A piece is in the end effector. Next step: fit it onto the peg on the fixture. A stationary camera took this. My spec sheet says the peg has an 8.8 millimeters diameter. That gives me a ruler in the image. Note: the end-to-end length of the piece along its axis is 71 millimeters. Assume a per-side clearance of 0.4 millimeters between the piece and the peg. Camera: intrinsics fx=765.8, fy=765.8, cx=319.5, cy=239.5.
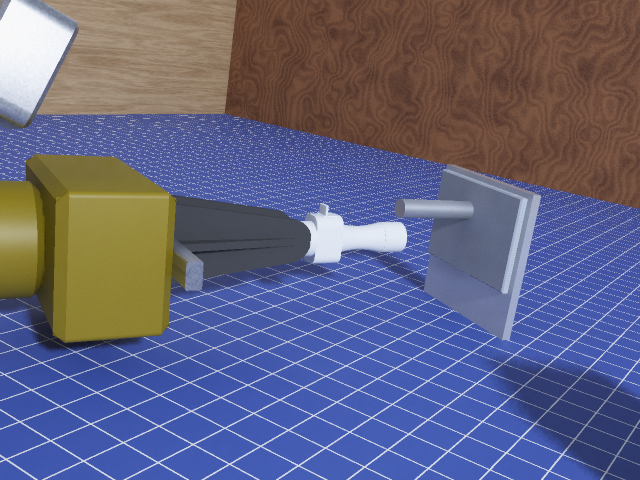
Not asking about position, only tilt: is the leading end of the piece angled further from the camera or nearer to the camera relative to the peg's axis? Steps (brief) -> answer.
Leading end at x=399, y=236
30 mm back along its center line: x=341, y=237
If it were straight, that would be at x=342, y=236
The difference has a component of 1.1 px further from the camera
At about 1.11 px/mm, that's 1.1 / 1.11 = 1.0 mm
Its tail end leans asin(1.0 / 30) = 2° that way, so its leading end points nearer to the camera
Answer: Nearer

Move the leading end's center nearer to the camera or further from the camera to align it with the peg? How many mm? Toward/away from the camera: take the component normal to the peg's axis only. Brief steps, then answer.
Leading end at x=399, y=236, peg at x=399, y=208
Gap along the axis ≈ 2.2 mm
Pushed straight on, it lands at x=403, y=236
Its miss has a component of 4.3 px nearer to the camera
Scale that way ≈ 1.21 px/mm
Offset = 4.3 / 1.21 = 3.6 mm
Answer: 3.6 mm further

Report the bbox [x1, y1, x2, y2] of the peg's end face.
[394, 198, 405, 217]

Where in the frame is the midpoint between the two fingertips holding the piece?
x=299, y=235

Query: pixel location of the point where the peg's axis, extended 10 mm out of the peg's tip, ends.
x=381, y=207

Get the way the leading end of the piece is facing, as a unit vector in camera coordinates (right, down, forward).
[0.90, -0.02, 0.43]

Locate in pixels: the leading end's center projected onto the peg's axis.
x=395, y=208

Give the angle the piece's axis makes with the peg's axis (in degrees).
2
